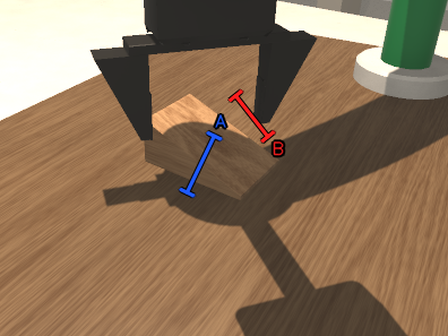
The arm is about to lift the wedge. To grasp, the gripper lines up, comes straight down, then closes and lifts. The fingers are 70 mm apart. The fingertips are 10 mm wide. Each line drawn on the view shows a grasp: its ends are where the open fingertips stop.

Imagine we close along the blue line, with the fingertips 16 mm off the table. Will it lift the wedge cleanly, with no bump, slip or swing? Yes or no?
No
